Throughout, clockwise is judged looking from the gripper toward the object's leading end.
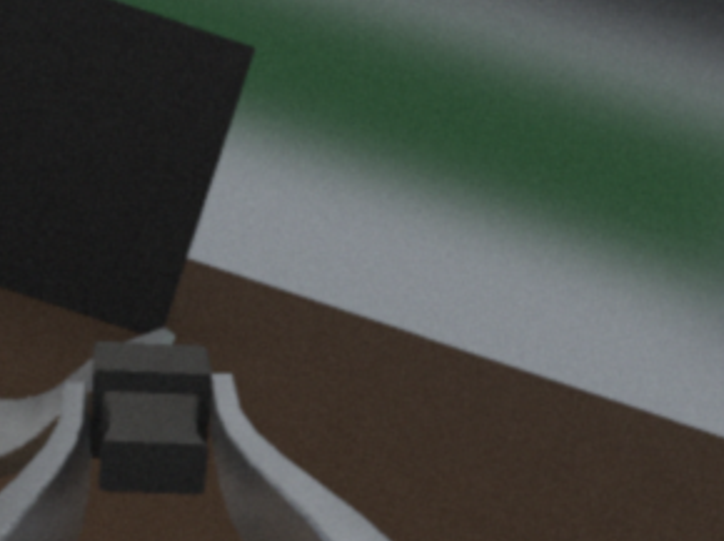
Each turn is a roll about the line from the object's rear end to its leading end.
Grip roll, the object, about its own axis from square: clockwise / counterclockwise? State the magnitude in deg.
6° clockwise
